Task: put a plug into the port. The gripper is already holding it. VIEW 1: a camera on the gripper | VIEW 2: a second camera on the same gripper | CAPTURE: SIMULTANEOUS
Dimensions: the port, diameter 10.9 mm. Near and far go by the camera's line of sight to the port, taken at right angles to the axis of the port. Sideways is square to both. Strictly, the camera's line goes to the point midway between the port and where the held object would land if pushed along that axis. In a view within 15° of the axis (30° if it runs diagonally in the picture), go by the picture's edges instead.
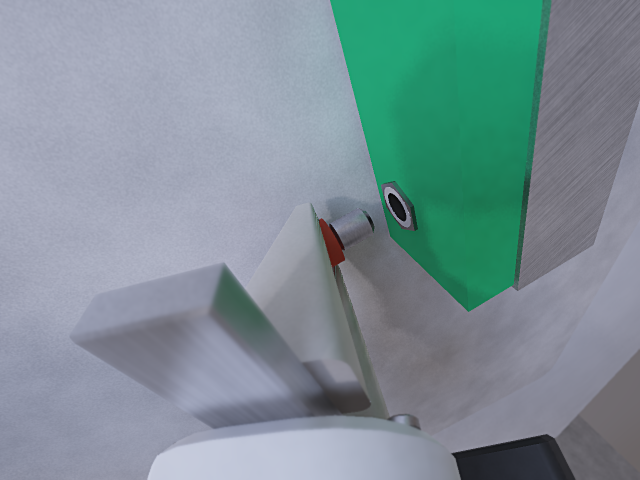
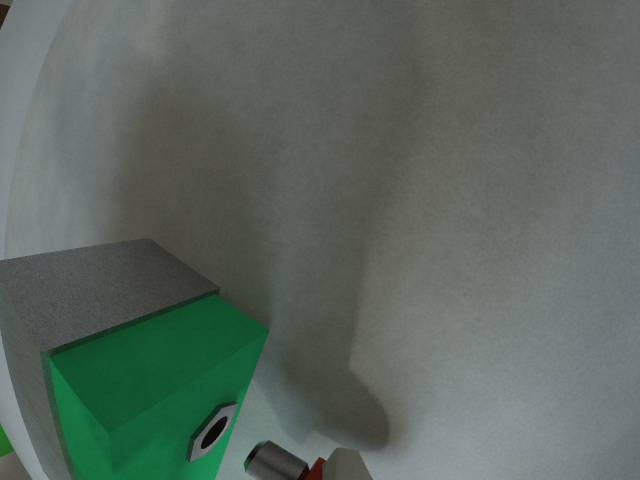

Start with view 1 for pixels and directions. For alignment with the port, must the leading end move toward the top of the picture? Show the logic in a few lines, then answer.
Leading end at (368, 219), port at (397, 207)
Gap along the axis ≈ 10.4 mm
Pushed straight in, it lands at (394, 205)
Its miss has a component of 3.0 px toward the top of the picture
Scale that way ≈ 2.93 px/mm
Offset = 3.0 / 2.93 = 1.0 mm
Answer: no
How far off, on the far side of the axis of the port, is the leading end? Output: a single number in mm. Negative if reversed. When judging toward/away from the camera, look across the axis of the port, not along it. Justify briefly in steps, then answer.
View 1: leading end at (368, 219), port at (397, 207)
View 2: leading end at (252, 453), port at (214, 432)
Let g be the gap along the axis, d the offset away from view 1's camera, and s the offset downward in view 1
s ≈ -1.0 mm
In view 1 it looks 10.2 mm out along the axis: 0.94 g + 0.34 d = 10.2
In view 2 it looks -1.4 mm across the axis (down is positive): -0.99 d + 0.11 s = -1.4
Solving: g = 10.4 mm, d = 1.3 mm
Answer: 1.3
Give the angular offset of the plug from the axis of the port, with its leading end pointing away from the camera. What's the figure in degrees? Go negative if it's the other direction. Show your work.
If it were straight, the plug would be seen about 76° from end-on
It's seen about 76° from end-on
Its tail end leans 76 - 76 = 0°
Answer: 0
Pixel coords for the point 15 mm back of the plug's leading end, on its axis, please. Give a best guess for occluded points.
(330, 240)
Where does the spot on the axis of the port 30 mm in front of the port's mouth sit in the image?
(320, 250)
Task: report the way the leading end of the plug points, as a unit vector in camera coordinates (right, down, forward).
[0.87, -0.48, 0.09]
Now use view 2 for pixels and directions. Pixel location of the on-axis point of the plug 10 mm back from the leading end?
(287, 475)
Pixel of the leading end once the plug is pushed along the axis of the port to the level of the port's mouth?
(218, 429)
